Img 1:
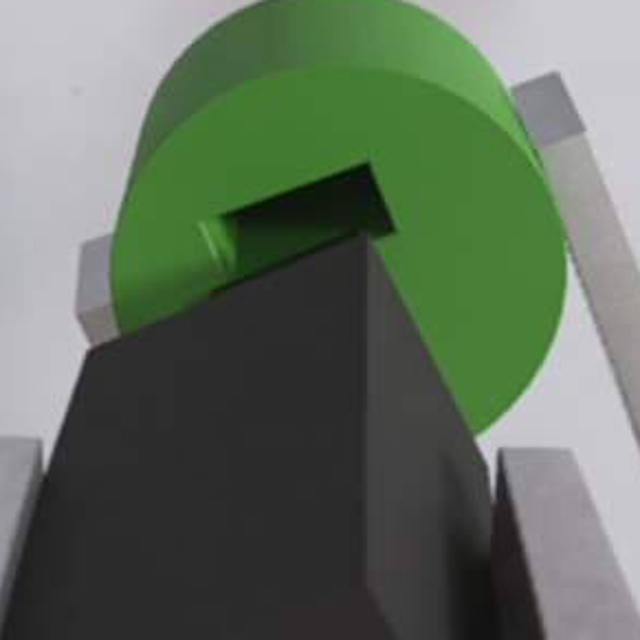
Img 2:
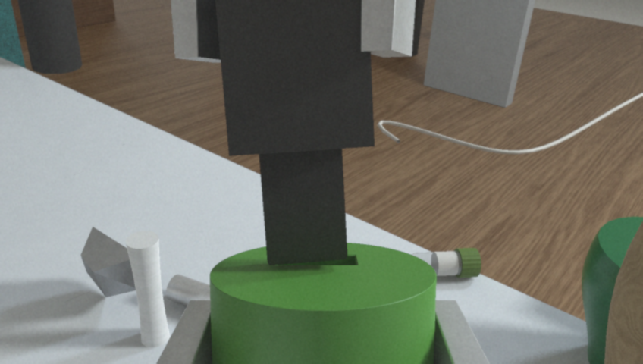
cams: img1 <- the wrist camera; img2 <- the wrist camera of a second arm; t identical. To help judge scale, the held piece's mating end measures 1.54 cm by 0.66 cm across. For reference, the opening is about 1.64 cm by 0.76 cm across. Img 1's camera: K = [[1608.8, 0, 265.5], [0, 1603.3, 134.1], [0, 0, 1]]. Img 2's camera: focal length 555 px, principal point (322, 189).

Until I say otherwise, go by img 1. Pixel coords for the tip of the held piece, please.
(300, 285)
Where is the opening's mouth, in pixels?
(298, 228)
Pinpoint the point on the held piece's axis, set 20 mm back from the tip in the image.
(290, 395)
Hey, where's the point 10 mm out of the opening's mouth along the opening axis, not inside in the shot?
(299, 272)
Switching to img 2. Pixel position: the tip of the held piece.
(307, 257)
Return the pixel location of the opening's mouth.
(316, 259)
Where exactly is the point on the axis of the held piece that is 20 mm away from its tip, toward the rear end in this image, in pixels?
(300, 156)
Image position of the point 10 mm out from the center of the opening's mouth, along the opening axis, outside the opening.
(315, 211)
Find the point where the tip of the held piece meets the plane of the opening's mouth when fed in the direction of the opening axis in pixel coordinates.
(307, 266)
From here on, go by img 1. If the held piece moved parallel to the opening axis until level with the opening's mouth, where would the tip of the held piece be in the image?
(300, 277)
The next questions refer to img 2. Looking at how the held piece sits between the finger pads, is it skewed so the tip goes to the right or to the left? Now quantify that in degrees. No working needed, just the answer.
Right, 3 degrees
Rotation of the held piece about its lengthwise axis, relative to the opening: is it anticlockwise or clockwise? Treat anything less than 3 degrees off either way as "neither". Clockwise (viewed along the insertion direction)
Anticlockwise
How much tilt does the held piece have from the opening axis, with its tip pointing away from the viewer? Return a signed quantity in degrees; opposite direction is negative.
+1
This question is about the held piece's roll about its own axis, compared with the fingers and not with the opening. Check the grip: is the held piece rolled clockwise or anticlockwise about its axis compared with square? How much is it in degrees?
Anticlockwise, 27 degrees
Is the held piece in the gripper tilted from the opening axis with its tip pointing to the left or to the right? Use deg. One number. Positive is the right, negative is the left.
+3
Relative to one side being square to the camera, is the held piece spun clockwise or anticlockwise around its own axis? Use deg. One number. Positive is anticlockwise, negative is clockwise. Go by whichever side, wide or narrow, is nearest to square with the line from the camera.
+2
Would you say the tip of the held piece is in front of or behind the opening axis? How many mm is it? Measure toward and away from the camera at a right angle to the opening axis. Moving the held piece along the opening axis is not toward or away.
In front, 4.7 mm
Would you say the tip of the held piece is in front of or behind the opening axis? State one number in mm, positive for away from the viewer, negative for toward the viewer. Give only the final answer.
-4.7
